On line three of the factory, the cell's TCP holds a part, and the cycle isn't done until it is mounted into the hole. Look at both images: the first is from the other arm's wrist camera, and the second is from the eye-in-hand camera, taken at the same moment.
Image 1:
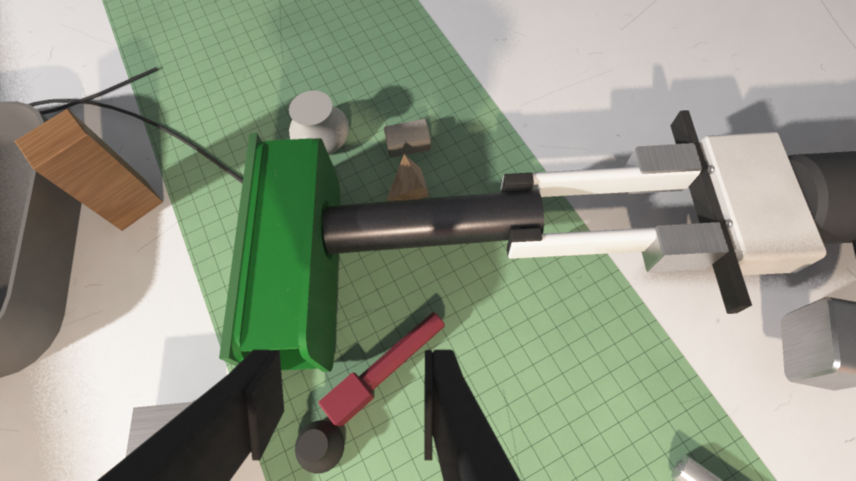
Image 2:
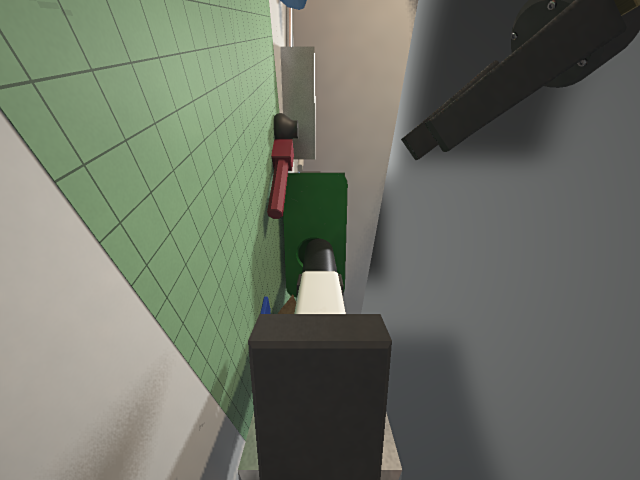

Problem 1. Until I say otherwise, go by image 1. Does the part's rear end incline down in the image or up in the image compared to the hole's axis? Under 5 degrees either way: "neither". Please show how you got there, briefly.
Tip at (329,230)
50 mm back along its center line: (415,223)
If it were straight, that would be at (415,225)
The difference has a component of 2.0 px up in the image
At about 1.74 px/mm, that's 2.0 / 1.74 = 1.1 mm
Its rear end leans asin(1.1 / 50) = 1° that way, so its tip points down in the image
=> neither
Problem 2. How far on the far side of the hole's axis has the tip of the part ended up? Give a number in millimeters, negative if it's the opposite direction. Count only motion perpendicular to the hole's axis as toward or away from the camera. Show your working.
Image 1: tip at (329,230), hole at (328,230)
Image 2: tip at (319,252), hole at (313,254)
Let g be the gap along the axis, d the offset away from image 1's camera, and s the offset downward in image 1
s ≈ 0.1 mm
In image 1 it looks 0.5 mm out along the axis: 0.98 g + 0.22 d = 0.5
In image 2 it looks 5.4 mm across the axis (right is positive): -0.86 d - 0.51 s = 5.4
Solving: g = 1.9 mm, d = -6.3 mm
=> -6.3
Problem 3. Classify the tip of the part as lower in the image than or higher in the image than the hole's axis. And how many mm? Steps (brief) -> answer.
Tip at (329,230), hole at (328,230)
Gap along the axis ≈ 1.9 mm
Pushed straight in, it lands at (325,230)
Its miss has a component of 0.1 px down in the image
Scale that way ≈ 1.71 px/mm
Offset = 0.1 / 1.71 = 0.1 mm
=> Lower, 0.1 mm
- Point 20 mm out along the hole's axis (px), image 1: (361,228)
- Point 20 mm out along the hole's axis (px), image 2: (313,260)
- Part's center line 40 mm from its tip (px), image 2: (319,267)
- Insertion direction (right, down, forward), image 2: [0.00, -0.25, 0.97]
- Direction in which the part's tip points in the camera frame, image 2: [-0.01, -0.27, 0.96]
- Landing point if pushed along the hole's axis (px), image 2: (319,251)
